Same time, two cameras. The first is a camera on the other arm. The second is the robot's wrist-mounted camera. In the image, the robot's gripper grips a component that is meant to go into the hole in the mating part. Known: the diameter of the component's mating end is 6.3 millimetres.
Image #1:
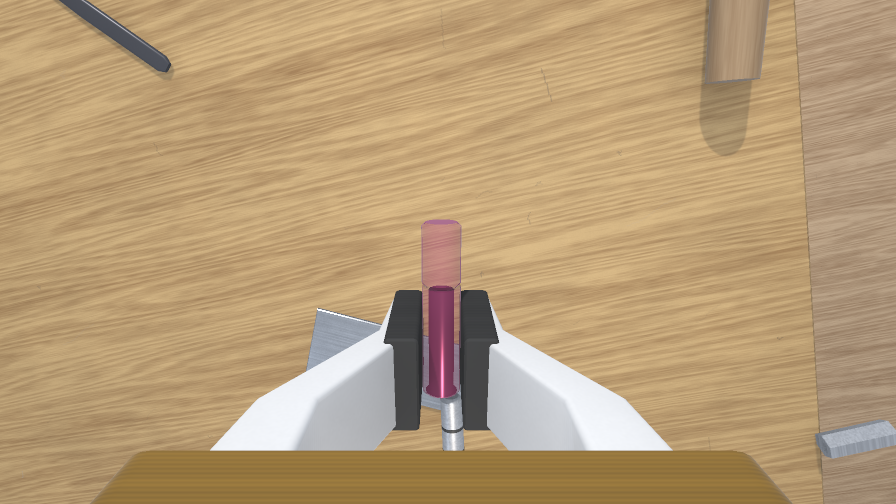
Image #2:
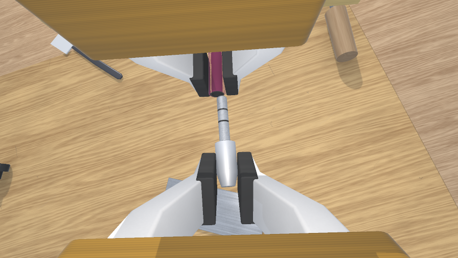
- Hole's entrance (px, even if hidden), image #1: (441, 389)
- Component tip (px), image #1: (451, 395)
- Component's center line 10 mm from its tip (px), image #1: (452, 427)
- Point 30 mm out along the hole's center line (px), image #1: (441, 480)
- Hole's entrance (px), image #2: (217, 94)
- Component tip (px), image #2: (221, 96)
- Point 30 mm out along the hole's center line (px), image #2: (217, 140)
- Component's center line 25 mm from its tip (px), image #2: (224, 135)
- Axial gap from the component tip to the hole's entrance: 2.0 mm
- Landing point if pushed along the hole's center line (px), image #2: (221, 94)
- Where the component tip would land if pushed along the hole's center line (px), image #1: (451, 389)
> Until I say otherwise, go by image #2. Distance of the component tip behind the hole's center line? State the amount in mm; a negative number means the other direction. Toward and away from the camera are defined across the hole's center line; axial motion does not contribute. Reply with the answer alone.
-0.3
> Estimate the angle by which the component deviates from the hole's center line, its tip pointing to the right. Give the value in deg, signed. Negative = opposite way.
-3
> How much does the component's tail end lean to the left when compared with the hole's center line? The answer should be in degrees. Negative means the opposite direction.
-3
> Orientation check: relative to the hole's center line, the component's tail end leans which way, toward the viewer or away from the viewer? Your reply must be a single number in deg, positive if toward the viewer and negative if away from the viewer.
2
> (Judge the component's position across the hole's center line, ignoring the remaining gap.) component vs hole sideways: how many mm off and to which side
2.8 mm, right
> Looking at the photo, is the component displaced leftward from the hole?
No
